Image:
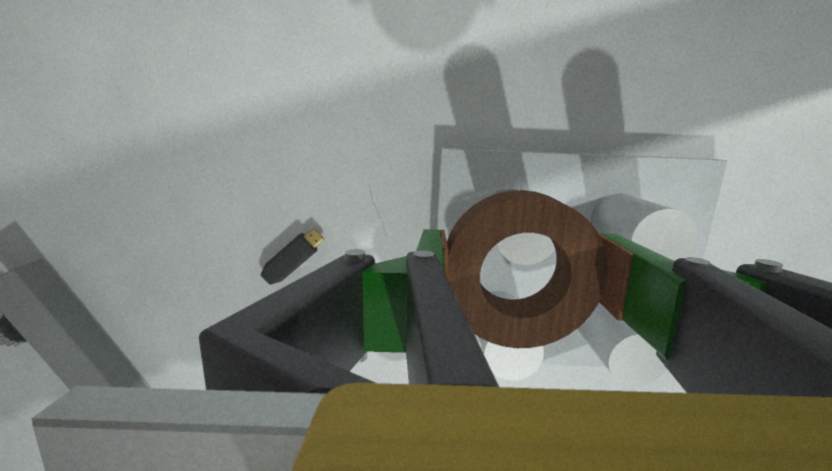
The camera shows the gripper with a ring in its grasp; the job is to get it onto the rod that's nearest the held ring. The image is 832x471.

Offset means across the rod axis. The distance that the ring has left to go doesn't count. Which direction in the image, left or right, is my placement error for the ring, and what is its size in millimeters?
Left, 10.2 mm
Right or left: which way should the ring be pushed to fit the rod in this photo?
It should be pushed to the right.
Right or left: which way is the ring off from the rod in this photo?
It's off to the left.
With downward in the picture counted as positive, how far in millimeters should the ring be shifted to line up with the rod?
-2.4 mm
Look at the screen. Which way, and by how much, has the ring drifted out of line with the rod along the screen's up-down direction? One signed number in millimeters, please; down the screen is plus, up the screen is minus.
+2.4 mm
